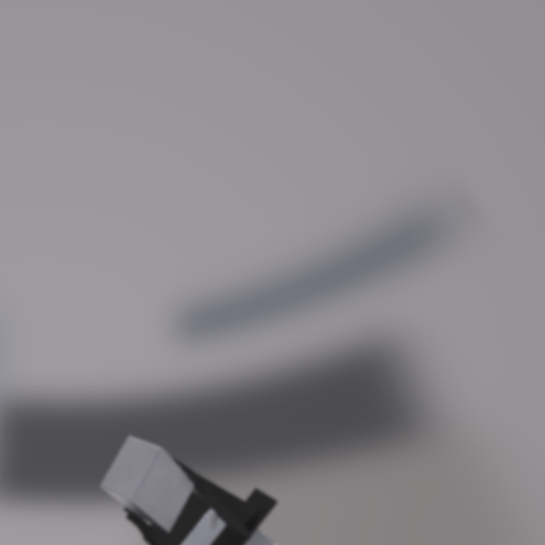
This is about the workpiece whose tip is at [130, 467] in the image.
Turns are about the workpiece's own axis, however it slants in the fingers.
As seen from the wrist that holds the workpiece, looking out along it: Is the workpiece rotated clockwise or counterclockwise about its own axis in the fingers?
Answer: Clockwise

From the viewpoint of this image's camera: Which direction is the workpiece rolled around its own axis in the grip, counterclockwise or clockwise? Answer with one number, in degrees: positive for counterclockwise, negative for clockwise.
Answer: +10

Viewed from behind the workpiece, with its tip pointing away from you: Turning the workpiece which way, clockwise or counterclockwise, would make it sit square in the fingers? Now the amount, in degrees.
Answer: 10° counterclockwise

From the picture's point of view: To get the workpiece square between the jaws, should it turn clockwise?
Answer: Yes
